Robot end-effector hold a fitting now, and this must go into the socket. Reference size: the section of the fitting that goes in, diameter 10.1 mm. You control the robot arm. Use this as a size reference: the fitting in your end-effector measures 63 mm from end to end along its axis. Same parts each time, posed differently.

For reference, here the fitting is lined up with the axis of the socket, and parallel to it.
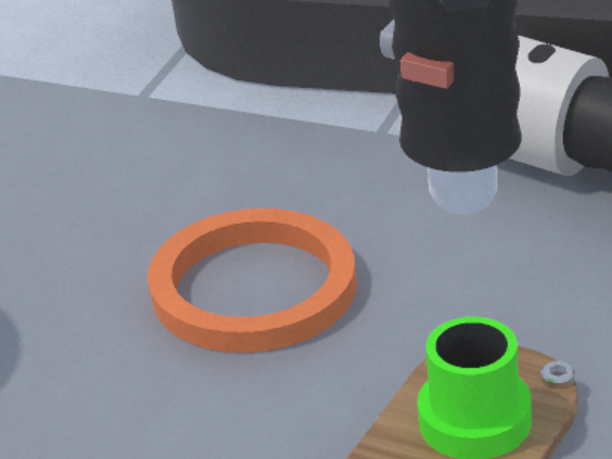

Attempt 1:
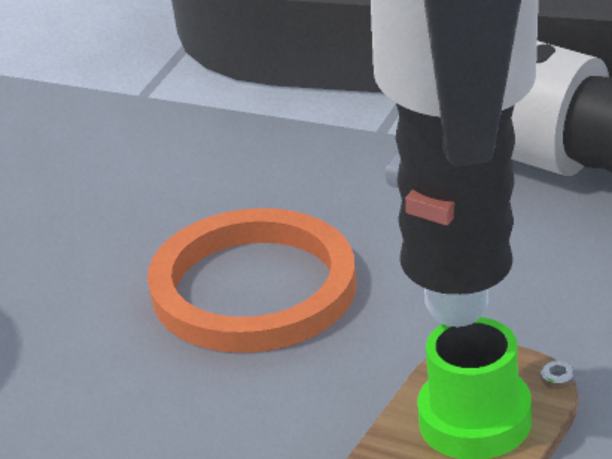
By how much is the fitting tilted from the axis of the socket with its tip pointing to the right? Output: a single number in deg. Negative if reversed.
-2

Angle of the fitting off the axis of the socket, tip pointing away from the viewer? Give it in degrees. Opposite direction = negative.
2

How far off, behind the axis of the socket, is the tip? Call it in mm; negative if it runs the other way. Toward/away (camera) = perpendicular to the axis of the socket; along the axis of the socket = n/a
6.4
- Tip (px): (456, 310)
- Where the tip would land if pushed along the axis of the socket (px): (457, 320)

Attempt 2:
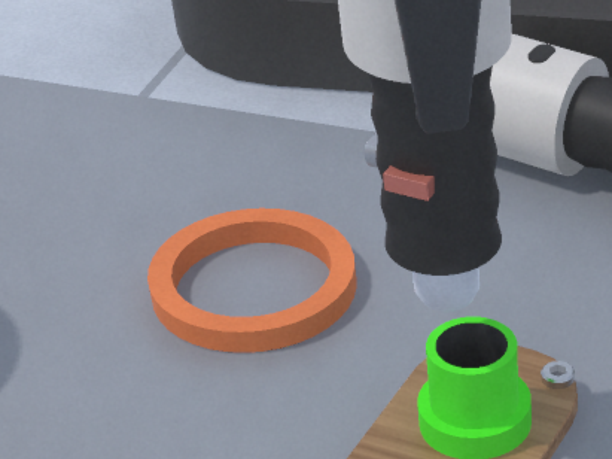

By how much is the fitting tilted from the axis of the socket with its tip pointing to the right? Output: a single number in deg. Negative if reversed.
1

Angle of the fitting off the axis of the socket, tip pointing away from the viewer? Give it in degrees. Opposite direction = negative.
0

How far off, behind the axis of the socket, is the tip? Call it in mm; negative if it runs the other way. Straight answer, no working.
-0.6
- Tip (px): (447, 295)
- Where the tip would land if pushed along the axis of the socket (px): (451, 348)

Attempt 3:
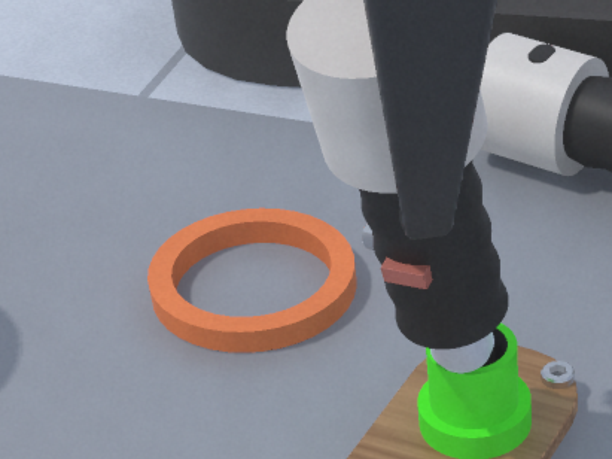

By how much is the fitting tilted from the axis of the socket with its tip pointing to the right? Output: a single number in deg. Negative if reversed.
8

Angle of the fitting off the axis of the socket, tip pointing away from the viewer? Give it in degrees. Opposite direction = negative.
7

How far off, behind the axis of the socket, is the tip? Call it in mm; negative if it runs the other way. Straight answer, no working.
-3.2
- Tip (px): (464, 353)
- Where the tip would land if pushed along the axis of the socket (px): (464, 358)

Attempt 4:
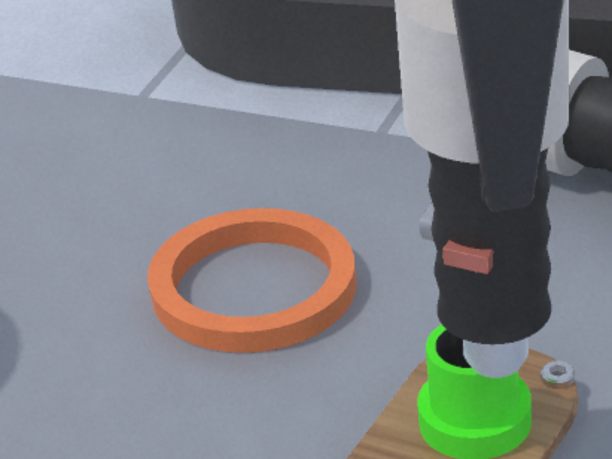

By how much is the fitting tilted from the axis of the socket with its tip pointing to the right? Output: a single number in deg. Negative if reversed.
0

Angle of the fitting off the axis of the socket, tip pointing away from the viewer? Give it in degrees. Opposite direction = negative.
0

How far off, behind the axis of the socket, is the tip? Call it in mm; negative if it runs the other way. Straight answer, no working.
-4.4
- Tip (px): (496, 361)
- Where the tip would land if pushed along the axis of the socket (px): (496, 361)

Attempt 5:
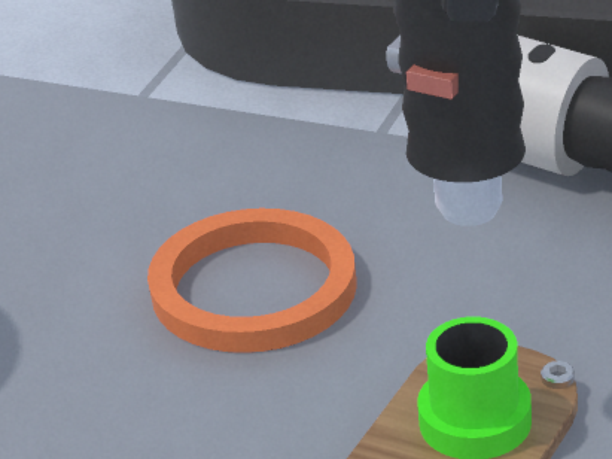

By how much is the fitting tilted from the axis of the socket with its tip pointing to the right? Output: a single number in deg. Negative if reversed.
0

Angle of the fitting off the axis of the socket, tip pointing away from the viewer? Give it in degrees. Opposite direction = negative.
-2

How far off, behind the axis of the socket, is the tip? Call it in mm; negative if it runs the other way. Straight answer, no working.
3.5
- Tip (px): (469, 211)
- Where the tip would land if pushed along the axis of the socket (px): (475, 330)

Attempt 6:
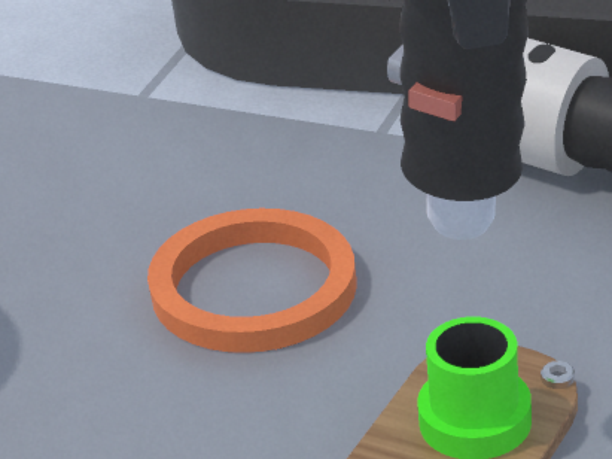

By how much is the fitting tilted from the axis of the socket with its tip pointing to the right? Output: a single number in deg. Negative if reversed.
-3

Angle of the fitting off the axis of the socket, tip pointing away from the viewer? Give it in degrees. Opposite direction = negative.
2

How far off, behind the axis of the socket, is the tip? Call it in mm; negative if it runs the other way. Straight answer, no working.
-1.3
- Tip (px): (460, 222)
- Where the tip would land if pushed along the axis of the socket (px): (467, 350)

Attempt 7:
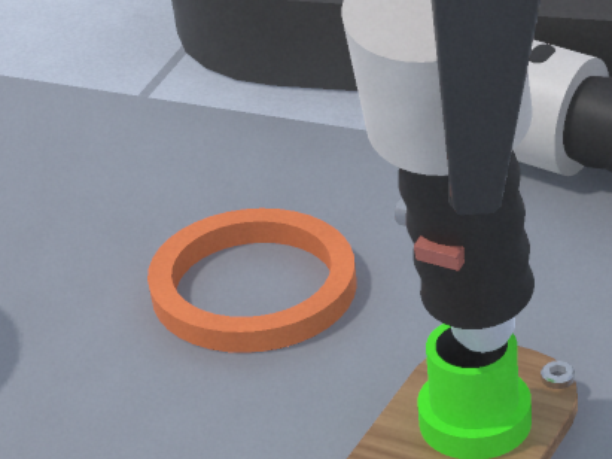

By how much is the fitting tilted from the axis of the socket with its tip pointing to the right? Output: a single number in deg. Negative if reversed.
5

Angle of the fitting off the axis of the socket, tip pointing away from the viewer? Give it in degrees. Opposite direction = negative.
9

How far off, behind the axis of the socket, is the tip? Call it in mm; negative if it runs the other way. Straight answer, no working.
-0.4
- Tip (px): (485, 332)
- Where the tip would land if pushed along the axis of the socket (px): (485, 345)
